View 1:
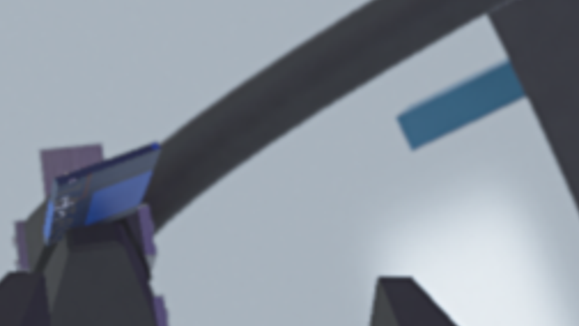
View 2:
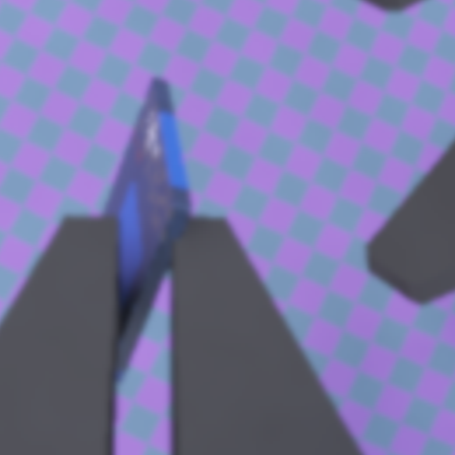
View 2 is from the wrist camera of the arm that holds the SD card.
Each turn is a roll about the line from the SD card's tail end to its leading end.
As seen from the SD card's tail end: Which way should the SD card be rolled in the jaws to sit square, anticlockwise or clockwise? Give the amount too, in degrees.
18° anticlockwise
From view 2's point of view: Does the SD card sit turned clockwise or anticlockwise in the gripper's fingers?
clockwise
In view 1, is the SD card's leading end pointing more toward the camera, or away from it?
toward
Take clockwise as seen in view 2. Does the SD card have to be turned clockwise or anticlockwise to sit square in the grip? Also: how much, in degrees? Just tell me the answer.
18° anticlockwise
